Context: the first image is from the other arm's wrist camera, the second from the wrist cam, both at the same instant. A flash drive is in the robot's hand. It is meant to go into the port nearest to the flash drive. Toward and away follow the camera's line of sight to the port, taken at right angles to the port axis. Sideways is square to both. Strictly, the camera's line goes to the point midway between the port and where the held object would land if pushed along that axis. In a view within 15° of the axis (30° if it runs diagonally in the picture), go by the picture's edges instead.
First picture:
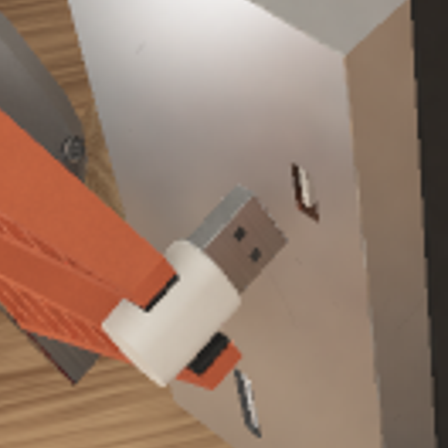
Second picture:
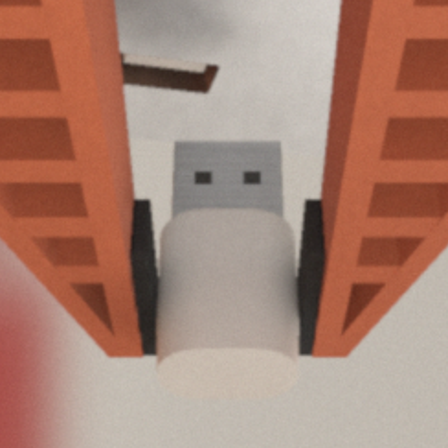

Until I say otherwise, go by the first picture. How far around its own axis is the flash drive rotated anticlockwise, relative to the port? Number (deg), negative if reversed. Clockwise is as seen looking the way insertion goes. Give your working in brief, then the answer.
Across its tip, its midline runs from (245, 187) to (280, 236)
Matched to the port, that would run from (254, 193) to (271, 230)
So it's rolled about 19° anticlockwise
=> 19

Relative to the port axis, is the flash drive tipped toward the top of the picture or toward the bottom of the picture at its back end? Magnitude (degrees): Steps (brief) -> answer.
Tip at (263, 212)
20 mm back along its center line: (175, 309)
If it were straight, that would be at (171, 298)
The difference has a component of 10.4 px toward the bottom of the picture
At about 6.76 px/mm, that's 10.4 / 6.76 = 1.5 mm
Its back end leans asin(1.5 / 20) = 4° that way, so its tip points toward the top of the picture
=> 4° down

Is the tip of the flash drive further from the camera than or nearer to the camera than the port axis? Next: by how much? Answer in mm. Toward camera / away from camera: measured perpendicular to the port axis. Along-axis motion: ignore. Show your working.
The first picture: tip at (263, 212), port at (305, 193)
The second picture: tip at (227, 153), port at (164, 73)
Let g be the gap along the axis, d the offset away from the first picture's camera, and s the offset downward in the first picture
s ≈ -2.3 mm
In the first picture it looks 6.7 mm out along the axis: 0.91 g + 0.41 d = 6.7
In the second picture it looks 9.8 mm out along the axis: 0.73 g - 0.55 d + 0.4 s = 9.8
Solving: g = 10.1 mm, d = -6.1 mm
=> 6.1 mm nearer

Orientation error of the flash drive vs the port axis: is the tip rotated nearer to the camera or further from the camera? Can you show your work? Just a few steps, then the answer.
If it were straight, the flash drive would be seen about 67° from end-on
It's seen about 77° from end-on
Its back end leans 77 - 67 = 10° further from the camera, so its tip points nearer to the camera
=> Nearer

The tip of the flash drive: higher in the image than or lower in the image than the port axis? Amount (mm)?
2.3 mm higher

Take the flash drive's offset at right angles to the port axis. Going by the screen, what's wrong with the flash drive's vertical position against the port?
It's high
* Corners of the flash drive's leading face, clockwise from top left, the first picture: (236, 183), (254, 192), (289, 241), (271, 231)
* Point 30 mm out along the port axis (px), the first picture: (173, 319)
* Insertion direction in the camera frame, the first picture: [0.66, -0.57, 0.49]
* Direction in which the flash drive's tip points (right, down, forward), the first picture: [0.64, -0.68, 0.35]
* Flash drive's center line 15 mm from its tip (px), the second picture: (227, 259)
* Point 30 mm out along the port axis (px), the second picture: (204, 296)
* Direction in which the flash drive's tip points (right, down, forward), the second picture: [0.00, -0.85, 0.53]
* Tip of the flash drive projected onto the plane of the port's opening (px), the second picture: (213, 86)
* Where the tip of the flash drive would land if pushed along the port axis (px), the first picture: (306, 171)
